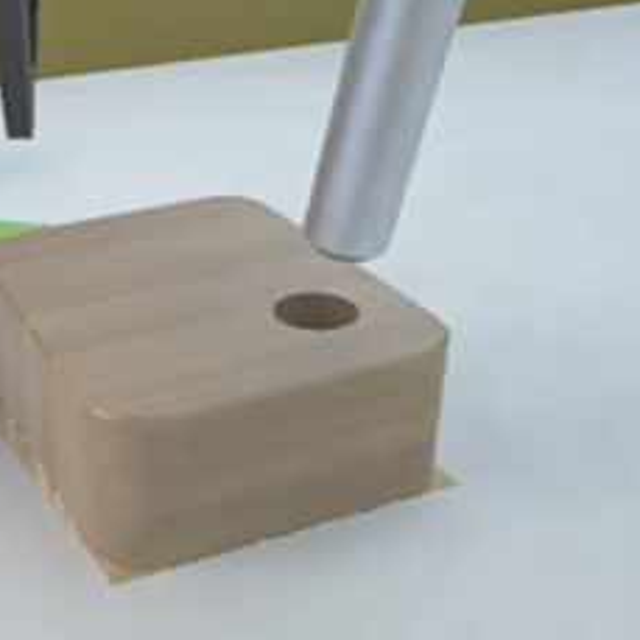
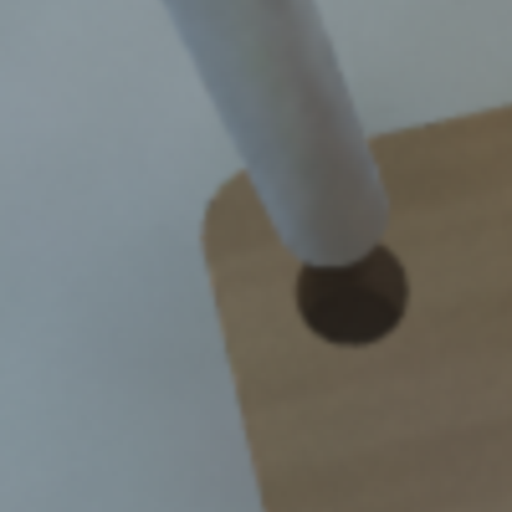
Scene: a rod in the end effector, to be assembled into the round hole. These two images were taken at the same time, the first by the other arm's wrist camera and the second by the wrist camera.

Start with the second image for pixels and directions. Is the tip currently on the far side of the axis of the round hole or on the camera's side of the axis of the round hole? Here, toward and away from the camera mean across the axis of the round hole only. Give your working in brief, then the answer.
The second image: tip at [335, 220], round hole at [352, 291]
The first image: tip at [342, 248], round hole at [315, 310]
Let g be the gap along the axis, d the offset away from the second image's camera, and s the offset to the right in the second image
s ≈ -1.2 mm
In the second image it looks 6.1 mm out along the axis: 0.25 g + 0.97 d + 0.01 s = 6.1
In the first image it looks 7.1 mm out along the axis: 0.9 g - 0.42 d - 0.16 s = 7.1
Solving: g = 9.5 mm, d = 3.9 mm
Answer: Far side
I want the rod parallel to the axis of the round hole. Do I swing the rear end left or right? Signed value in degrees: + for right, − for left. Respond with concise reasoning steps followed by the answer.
Tip at [335, 220]
30 mm back along its center line: [268, 65]
If it were straight, that would be at [330, 104]
The difference has a component of 60.4 px left
At about 13.74 px/mm, that's 60.4 / 13.74 = 4.4 mm
Its rear end leans asin(4.4 / 30) = 8° that way, so its tip points right
Answer: +8
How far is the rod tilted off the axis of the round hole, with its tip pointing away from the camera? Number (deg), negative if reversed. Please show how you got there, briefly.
Tip at [335, 220]
30 mm back along its center line: [268, 65]
If it were straight, that would be at [330, 104]
The difference has a component of 44.0 px away from the camera
At about 12.98 px/mm, that's 44.0 / 12.98 = 3.4 mm
Its rear end leans asin(3.4 / 30) = 7° that way, so its tip points towards the camera
Answer: -7
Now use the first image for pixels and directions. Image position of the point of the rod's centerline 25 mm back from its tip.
[403, 25]
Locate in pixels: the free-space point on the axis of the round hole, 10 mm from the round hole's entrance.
[320, 232]
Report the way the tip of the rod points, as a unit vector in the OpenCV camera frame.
[-0.11, 0.83, 0.55]
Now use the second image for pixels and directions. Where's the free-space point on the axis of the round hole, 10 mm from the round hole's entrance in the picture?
[351, 262]
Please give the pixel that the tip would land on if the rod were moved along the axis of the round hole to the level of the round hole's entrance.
[336, 250]
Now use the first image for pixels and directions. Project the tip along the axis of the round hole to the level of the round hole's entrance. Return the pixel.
[337, 324]
